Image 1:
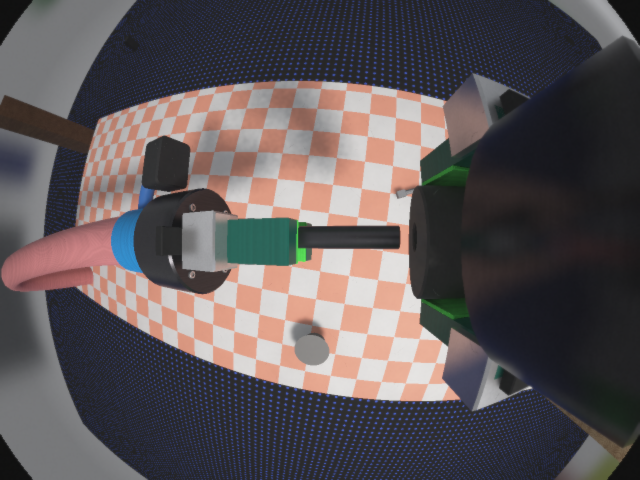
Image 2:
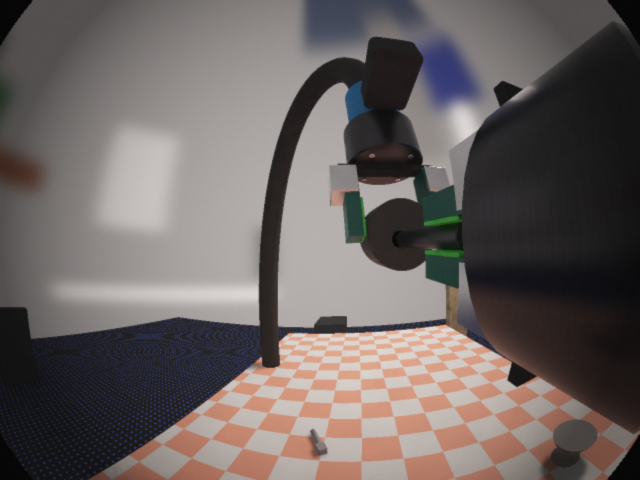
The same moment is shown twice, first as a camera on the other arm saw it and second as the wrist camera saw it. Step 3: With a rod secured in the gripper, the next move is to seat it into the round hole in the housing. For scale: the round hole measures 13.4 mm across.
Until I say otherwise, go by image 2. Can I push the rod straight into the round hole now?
Yes. It's lined up and straight, so push it straight in.
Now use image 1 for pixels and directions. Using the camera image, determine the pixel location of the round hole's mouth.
(414,237)
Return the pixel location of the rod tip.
(399,237)
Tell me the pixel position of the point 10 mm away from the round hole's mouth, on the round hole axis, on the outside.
(395,237)
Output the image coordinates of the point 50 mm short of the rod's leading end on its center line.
(303,237)
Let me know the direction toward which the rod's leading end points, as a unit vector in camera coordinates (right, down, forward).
[0.97, 0.00, -0.24]
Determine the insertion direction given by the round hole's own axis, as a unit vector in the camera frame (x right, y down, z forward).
[0.97, 0.00, -0.24]
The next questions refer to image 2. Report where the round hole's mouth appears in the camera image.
(400,239)
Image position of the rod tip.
(404,239)
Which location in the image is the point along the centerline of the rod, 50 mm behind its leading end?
(438,237)
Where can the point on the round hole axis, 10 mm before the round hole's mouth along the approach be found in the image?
(405,239)
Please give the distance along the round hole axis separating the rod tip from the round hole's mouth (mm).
7.8 mm
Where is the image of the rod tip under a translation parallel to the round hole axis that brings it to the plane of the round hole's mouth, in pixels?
(400,239)
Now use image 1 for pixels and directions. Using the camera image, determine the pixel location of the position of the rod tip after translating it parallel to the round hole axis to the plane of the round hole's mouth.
(414,237)
